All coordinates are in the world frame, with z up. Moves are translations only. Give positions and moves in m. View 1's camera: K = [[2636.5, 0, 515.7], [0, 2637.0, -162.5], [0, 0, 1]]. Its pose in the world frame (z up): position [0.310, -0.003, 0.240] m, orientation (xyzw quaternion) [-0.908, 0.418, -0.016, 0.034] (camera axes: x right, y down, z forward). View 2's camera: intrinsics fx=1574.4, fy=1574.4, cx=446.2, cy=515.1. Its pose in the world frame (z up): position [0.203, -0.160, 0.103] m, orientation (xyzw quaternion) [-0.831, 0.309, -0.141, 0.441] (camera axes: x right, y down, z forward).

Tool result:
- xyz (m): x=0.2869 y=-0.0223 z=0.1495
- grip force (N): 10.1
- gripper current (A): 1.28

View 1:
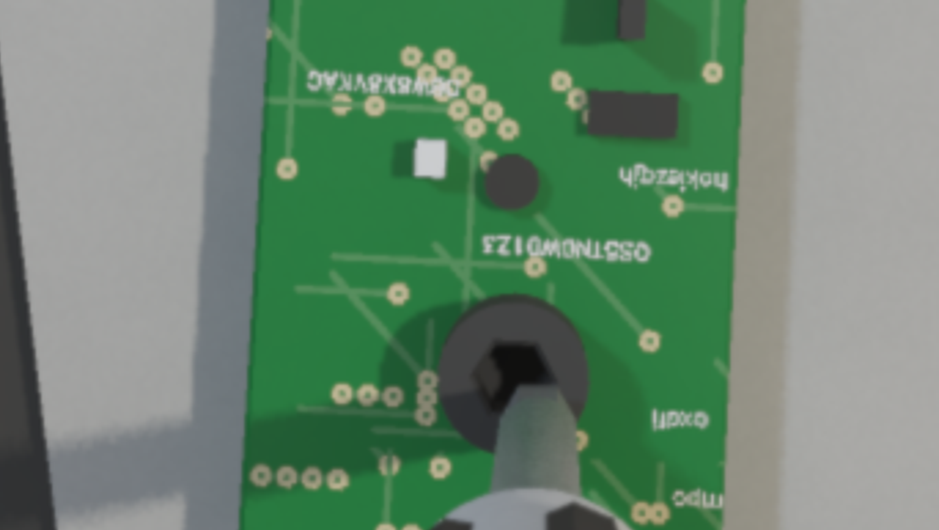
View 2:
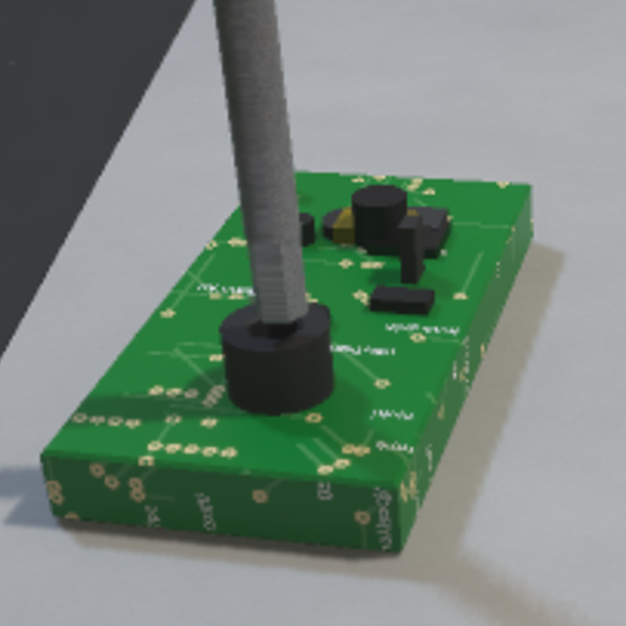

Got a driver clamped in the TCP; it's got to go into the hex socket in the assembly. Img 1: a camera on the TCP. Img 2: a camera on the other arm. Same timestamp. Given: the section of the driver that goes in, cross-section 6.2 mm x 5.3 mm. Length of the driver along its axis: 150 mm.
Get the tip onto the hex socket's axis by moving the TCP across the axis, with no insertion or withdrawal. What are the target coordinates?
x=0.2877 y=-0.0190 z=0.1495

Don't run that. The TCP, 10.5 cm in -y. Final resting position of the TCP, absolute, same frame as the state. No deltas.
x=0.2869 y=-0.1273 z=0.1495
